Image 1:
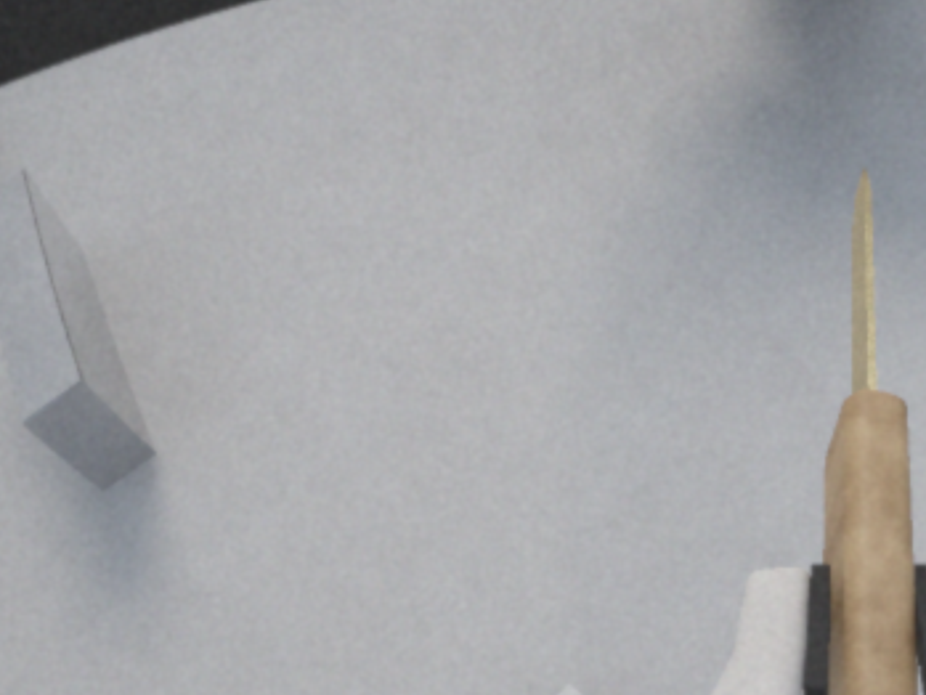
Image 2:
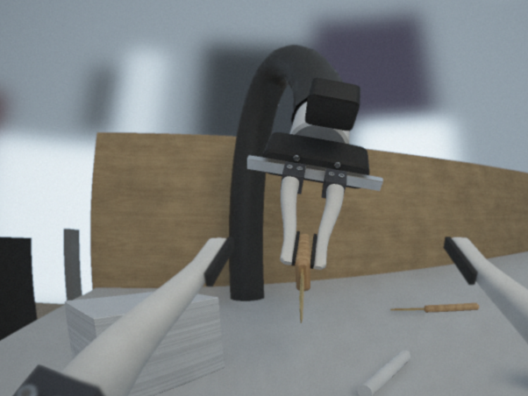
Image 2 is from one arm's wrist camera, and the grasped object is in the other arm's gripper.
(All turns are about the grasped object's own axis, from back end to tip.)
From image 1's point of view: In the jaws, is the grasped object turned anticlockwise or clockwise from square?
Clockwise
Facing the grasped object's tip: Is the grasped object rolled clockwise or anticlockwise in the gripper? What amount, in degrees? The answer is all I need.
Anticlockwise, 11 degrees
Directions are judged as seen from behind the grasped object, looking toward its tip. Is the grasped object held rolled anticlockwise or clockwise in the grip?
Clockwise
